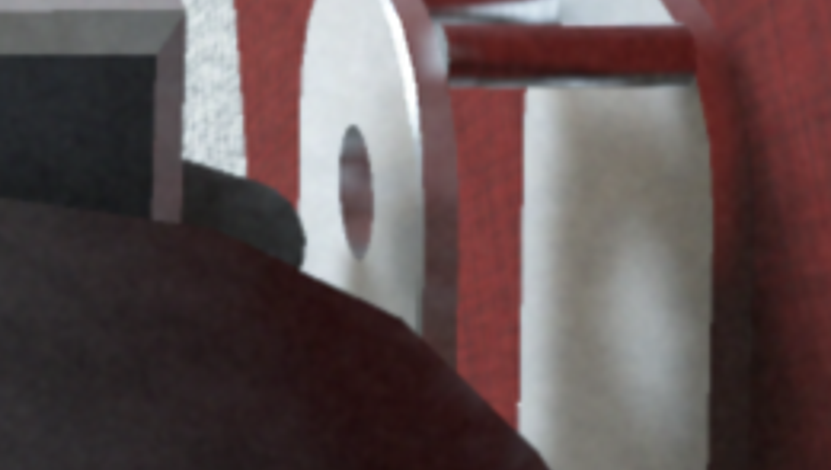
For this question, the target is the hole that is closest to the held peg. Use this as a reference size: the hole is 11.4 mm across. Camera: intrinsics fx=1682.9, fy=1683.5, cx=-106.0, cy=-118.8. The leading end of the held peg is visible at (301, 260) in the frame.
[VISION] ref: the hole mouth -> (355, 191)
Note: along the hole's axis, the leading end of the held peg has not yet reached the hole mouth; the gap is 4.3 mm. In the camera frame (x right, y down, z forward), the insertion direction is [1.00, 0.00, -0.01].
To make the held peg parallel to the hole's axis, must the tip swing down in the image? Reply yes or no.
no
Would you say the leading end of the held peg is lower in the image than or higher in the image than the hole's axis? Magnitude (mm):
lower, 5.7 mm
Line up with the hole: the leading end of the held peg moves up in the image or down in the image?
up
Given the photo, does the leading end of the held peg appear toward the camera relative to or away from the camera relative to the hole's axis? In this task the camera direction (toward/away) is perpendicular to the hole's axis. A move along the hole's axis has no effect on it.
away
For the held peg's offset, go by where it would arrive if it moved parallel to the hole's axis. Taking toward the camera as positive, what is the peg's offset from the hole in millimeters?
-2.4 mm
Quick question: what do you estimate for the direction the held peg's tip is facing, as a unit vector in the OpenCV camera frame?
[0.96, 0.29, -0.04]
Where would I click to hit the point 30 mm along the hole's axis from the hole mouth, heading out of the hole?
(2, 192)
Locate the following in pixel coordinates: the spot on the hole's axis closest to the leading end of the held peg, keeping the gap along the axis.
(304, 191)
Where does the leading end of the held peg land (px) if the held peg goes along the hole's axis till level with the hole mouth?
(351, 259)
